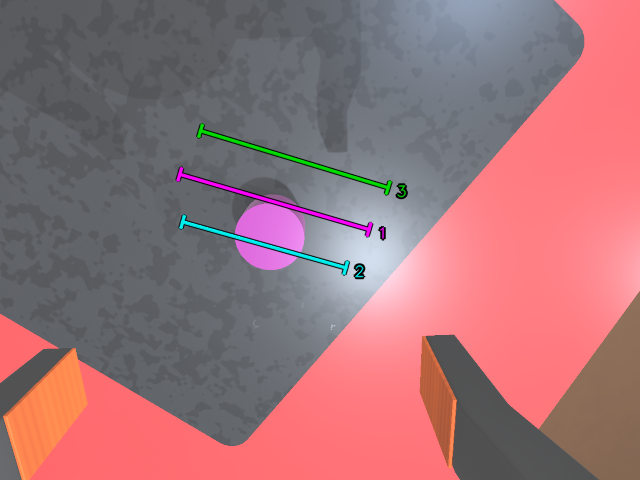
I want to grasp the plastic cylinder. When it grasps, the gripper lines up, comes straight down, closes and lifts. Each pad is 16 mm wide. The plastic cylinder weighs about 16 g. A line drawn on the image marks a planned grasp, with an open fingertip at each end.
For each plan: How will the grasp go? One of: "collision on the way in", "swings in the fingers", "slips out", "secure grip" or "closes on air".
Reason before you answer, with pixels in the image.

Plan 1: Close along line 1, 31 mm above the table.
Open fingertips: [179, 174] and [368, 229]
Way in: clear.
Between the pads: nothing. They close 9 mm short of it.
Answer: closes on air
